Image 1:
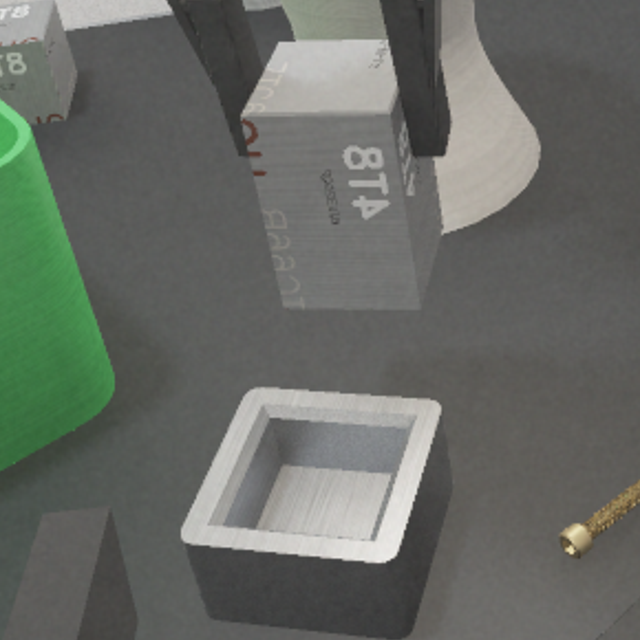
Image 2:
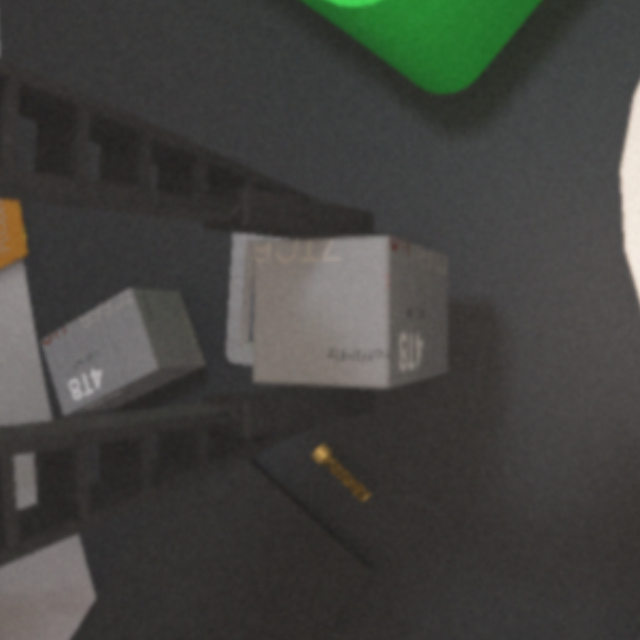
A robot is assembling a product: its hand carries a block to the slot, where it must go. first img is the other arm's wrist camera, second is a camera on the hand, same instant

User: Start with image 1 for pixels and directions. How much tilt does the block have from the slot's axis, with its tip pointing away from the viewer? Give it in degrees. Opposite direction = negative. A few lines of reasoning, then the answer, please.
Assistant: If it were straight, the block would be seen about 53° from end-on
It's seen about 54° from end-on
Its back end leans 54 - 53 = 1° away from the viewer, so its tip points toward the viewer
=> -1
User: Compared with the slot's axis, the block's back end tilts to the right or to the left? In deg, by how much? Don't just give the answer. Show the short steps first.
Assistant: Tip at x=366, y=268
30 mm back along its center line: x=344, y=150
If it were straight, that would be at x=344, y=151
The difference has a component of 0.7 px to the right
At about 5.0 px/mm, that's 0.7 / 5.0 = 0.1 mm
Its back end leans asin(0.1 / 30) = 0° that way
=> 0°
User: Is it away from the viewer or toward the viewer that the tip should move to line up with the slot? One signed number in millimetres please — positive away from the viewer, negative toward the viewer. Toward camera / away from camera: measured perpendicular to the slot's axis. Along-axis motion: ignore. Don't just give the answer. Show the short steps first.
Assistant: Image 1: tip at x=366, y=268, slot at x=315, y=468
Image 2: tip at x=392, y=314, slot at x=291, y=296
Let g be the gap along the axis, d the offset away from image 1's camera, and s the offset to the right in image 1
s ≈ 18.6 mm
In image 1 it looks 38.2 mm out along the axis: 0.71 g + 0.7 d - 0.03 s = 38.2
In image 2 it looks -26.0 mm out along the axis: 0.45 g - 0.81 d - 0.36 s = -26.0
Solving: g = 20.1 mm, d = 35.0 mm
=> -35.0
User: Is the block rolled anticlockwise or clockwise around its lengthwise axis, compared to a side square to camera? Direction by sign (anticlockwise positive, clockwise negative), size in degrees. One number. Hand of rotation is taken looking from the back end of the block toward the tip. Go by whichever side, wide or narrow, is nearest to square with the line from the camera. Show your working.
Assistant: Across its tip, its midline runs from x=303, y=267 to x=430, y=268
Square to the camera, that would run from x=301, y=280 to x=430, y=256
So it's rolled about 18° clockwise
=> -18
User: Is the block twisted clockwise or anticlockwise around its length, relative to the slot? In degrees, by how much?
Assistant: Anticlockwise, 4°
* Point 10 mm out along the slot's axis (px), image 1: x=307, y=433
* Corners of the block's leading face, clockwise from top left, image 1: x=318, y=230, x=440, y=230, x=419, y=310, x=287, y=308
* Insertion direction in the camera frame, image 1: [0.11, 0.80, 0.59]
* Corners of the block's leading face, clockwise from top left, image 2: x=342, y=261, x=445, y=258, x=445, y=370, x=341, y=367
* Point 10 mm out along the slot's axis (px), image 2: x=275, y=295
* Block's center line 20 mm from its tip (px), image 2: x=365, y=313
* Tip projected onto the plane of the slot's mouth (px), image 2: x=416, y=314
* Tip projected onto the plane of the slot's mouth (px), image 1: x=379, y=339
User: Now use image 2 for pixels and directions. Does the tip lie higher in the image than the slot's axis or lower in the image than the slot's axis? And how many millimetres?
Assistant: Lower, 3.5 mm
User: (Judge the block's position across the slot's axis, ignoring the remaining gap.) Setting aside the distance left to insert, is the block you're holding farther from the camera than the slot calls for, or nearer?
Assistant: Nearer
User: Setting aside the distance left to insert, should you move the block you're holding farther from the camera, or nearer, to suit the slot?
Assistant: Farther
